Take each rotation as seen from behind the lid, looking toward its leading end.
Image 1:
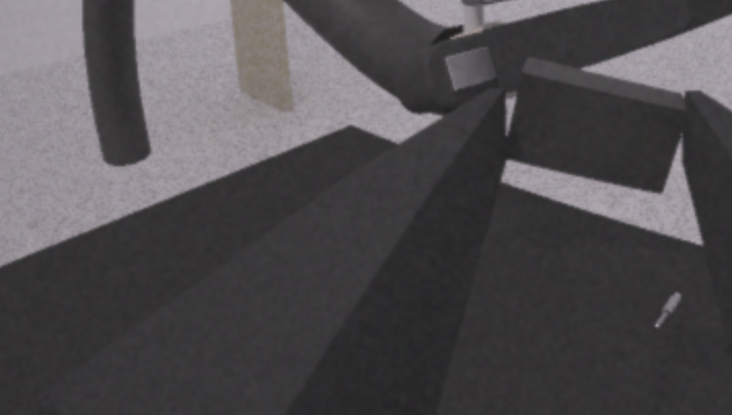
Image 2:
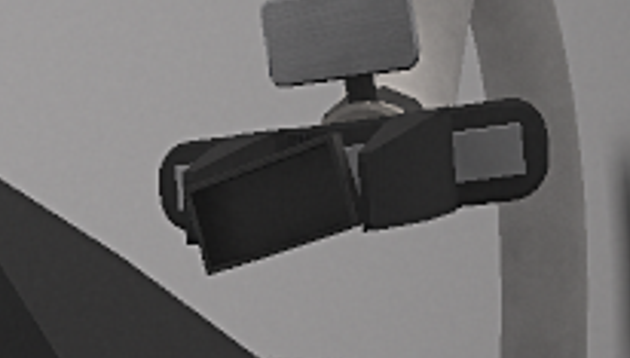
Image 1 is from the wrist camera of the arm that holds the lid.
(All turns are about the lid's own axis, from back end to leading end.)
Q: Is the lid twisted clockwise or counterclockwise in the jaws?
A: Clockwise
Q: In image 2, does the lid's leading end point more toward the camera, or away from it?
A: Toward
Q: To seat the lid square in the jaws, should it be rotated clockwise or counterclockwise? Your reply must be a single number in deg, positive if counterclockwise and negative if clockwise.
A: 13
